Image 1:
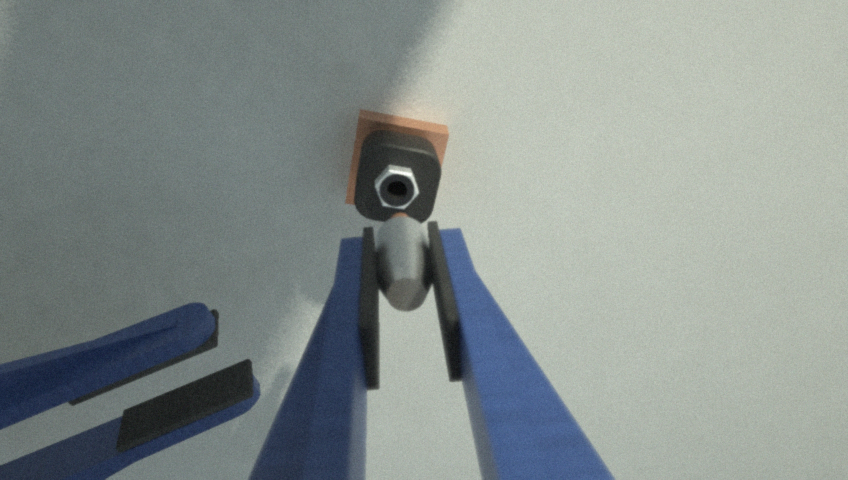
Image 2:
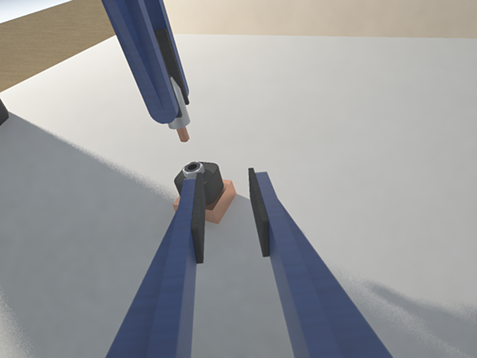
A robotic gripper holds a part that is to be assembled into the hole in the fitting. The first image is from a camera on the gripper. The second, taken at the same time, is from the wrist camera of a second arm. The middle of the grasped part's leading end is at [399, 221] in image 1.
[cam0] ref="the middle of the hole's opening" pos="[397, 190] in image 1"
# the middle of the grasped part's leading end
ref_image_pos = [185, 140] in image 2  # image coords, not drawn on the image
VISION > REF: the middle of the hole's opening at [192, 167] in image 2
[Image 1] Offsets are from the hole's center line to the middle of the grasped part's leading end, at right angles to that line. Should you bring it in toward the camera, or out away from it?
In toward the camera
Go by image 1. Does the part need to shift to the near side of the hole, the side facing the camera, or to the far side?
near
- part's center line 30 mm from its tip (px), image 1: [405, 278]
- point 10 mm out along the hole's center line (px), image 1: [398, 203]
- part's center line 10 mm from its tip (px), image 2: [179, 125]
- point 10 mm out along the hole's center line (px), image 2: [187, 153]
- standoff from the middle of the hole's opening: 19 mm
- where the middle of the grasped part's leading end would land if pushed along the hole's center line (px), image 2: [194, 166]
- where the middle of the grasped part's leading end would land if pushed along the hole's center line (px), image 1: [397, 194]
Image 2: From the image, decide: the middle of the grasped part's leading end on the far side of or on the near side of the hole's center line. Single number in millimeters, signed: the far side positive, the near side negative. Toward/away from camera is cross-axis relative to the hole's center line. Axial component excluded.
-1
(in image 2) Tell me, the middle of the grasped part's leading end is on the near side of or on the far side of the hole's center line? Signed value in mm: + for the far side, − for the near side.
-1
